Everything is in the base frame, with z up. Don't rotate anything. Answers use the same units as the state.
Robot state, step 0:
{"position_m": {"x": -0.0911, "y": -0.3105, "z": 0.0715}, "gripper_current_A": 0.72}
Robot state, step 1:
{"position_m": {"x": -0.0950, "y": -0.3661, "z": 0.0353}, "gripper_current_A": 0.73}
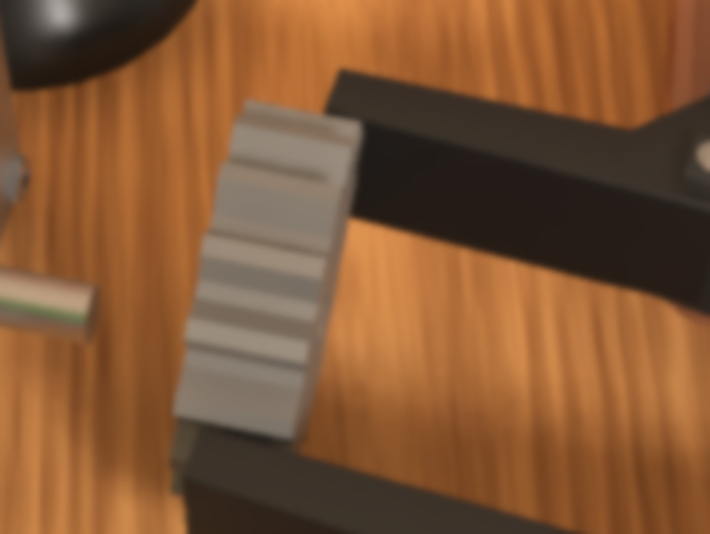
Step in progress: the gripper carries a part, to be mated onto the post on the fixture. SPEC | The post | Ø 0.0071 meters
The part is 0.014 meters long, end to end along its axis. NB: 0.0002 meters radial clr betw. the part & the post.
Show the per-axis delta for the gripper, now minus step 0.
{"x": -0.0039, "y": -0.0556, "z": -0.0362}
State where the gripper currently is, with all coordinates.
{"x": -0.0950, "y": -0.3661, "z": 0.0353}
